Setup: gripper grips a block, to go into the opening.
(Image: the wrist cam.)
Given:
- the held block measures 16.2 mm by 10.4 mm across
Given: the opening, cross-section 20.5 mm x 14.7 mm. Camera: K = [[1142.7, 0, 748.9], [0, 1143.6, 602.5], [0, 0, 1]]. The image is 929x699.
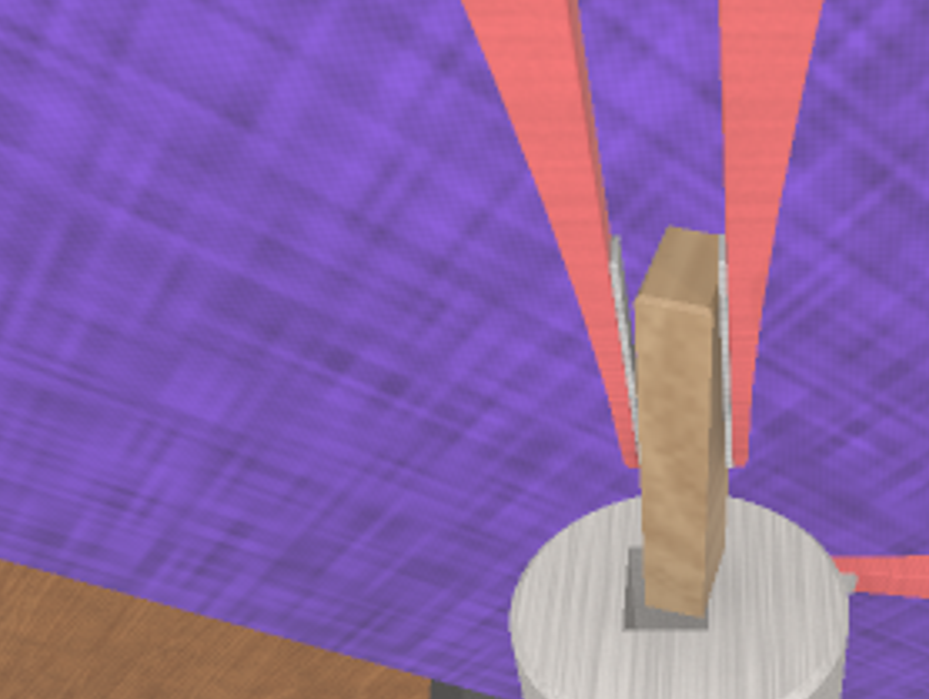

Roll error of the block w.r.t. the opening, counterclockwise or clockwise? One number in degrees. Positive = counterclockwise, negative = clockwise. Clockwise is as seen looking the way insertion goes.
-13.5
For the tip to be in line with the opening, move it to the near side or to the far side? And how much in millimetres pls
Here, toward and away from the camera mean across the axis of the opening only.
0.7 mm to the near side
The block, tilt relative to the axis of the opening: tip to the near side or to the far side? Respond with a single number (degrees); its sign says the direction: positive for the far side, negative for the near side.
7.0
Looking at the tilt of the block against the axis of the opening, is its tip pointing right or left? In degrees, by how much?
1.7° left
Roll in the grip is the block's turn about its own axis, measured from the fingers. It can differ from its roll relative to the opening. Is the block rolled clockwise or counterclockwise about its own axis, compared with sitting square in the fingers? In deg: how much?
13.4° clockwise
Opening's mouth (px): (666, 587)
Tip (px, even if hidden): (685, 578)
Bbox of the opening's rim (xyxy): [622, 547, 708, 630]
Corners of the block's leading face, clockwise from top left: (672, 542), (719, 552), (699, 616), (650, 605)
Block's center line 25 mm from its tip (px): (686, 484)
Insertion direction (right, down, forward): [-0.01, 0.68, 0.73]
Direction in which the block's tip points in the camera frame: [-0.05, 0.59, 0.81]
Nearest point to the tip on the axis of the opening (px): (666, 582)
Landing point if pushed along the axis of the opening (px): (685, 583)
